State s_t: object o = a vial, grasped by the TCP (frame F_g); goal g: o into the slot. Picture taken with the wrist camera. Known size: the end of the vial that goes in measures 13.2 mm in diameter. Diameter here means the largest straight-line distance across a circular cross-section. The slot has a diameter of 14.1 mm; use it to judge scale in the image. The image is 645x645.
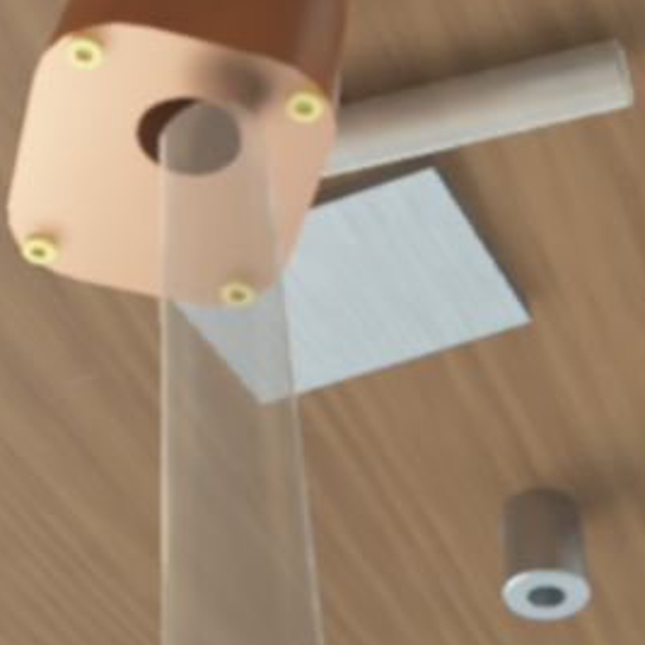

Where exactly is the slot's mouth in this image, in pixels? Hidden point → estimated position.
[188, 137]
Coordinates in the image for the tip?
[213, 137]
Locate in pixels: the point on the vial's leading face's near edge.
[221, 100]
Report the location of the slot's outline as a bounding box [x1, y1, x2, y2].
[135, 96, 241, 175]
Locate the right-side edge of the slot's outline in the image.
[241, 147]
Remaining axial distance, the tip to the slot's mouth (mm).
5 mm
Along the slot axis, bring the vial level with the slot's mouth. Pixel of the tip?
[219, 111]
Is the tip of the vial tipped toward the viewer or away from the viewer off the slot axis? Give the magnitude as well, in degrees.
3 deg away
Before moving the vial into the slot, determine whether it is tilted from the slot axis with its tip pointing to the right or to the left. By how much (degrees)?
11 deg left
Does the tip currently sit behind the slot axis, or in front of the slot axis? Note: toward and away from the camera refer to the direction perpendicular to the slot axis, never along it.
In front
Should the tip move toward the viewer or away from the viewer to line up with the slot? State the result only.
Away
